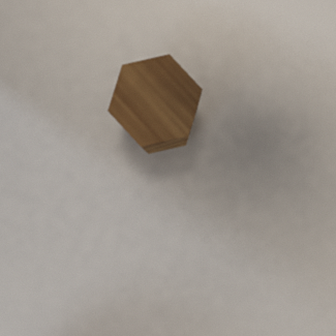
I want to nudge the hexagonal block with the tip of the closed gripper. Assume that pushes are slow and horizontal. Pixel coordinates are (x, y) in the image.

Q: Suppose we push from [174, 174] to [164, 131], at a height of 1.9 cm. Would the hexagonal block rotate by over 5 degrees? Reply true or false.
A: false
